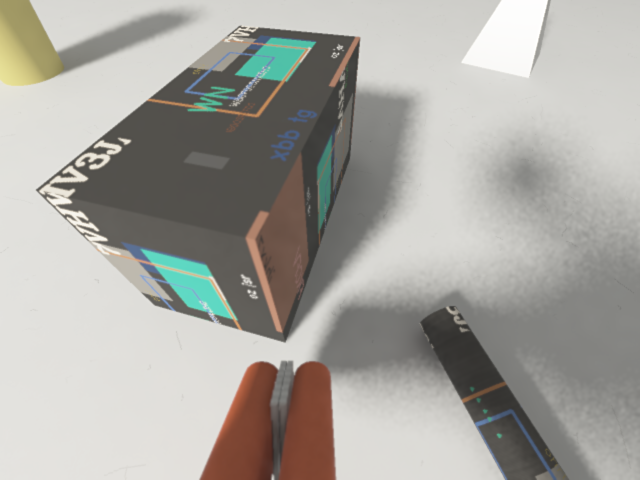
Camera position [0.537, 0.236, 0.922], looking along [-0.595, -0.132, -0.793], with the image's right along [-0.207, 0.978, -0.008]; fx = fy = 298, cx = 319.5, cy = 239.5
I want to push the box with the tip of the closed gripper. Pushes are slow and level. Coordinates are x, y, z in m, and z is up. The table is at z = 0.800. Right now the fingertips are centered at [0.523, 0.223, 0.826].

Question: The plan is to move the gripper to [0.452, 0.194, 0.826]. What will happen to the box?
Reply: It slides along with almost no turn.

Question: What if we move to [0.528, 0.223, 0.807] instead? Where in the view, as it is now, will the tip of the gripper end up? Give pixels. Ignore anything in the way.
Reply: [289, 424]
